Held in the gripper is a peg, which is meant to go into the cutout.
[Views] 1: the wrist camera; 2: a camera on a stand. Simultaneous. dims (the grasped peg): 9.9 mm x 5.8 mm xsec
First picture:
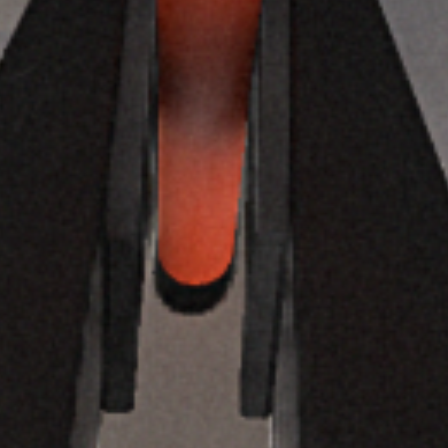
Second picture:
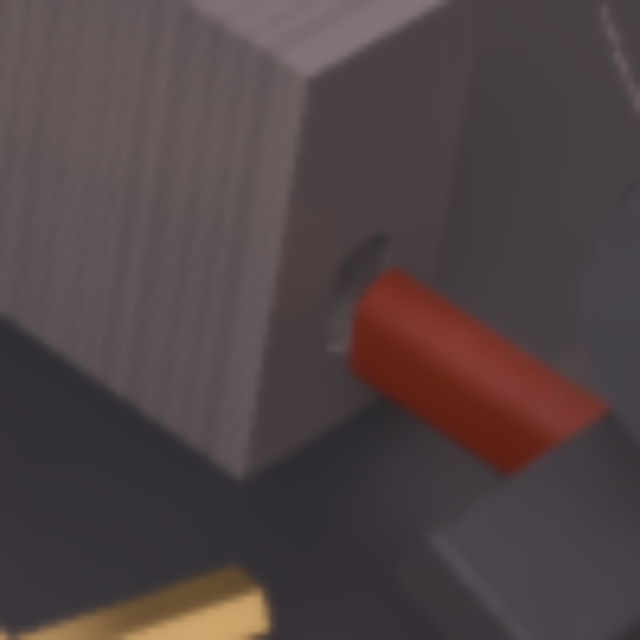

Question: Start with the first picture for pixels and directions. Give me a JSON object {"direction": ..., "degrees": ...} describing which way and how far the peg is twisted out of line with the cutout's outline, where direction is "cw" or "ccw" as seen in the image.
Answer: {"direction": "ccw", "degrees": 3}
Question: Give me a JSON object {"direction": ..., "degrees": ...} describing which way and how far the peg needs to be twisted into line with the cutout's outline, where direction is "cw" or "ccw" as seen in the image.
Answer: {"direction": "cw", "degrees": 3}
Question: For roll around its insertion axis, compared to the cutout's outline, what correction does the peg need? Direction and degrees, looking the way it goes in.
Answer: Clockwise 3°
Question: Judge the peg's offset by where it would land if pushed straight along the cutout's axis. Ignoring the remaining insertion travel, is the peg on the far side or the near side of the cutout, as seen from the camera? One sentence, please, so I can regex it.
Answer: It is on the far side.
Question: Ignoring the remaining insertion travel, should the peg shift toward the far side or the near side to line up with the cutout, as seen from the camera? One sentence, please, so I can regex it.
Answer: It should shift toward the near side.
